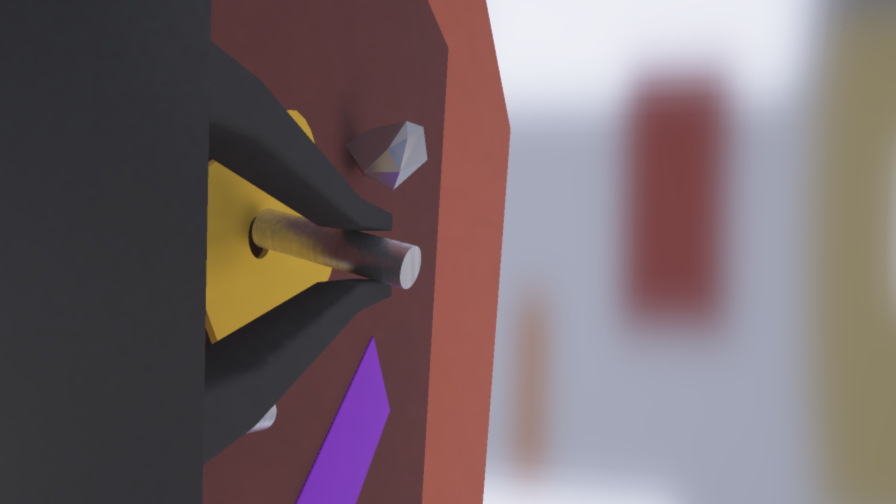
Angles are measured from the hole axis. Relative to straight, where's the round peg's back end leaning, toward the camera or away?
It's leaning toward the camera.
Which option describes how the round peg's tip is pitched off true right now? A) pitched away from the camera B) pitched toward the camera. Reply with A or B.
A
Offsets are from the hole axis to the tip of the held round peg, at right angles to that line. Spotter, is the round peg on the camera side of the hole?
Yes
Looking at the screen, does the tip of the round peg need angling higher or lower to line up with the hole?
Lower
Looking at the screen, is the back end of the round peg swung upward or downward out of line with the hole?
downward
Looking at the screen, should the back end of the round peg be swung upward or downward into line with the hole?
upward
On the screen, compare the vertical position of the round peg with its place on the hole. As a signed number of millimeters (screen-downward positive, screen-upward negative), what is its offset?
-2.8 mm
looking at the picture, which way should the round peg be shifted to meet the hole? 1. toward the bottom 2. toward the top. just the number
1
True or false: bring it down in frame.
True
